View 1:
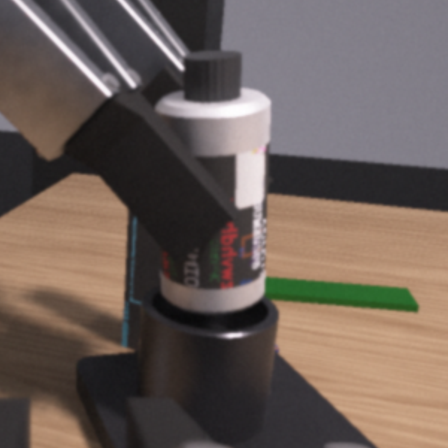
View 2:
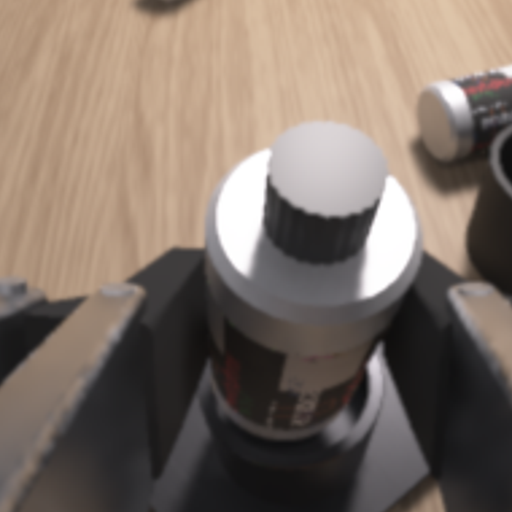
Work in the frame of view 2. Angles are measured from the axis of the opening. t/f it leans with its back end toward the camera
true

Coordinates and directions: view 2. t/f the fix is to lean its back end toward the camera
false

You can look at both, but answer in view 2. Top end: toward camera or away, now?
toward

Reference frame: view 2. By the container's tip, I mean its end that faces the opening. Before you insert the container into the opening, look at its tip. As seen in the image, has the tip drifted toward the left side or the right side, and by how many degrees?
The left side, 5.6 degrees

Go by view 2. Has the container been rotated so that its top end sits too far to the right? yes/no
yes

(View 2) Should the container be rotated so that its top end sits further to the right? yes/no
no

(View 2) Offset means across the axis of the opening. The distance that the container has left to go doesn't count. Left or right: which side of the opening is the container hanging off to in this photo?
left
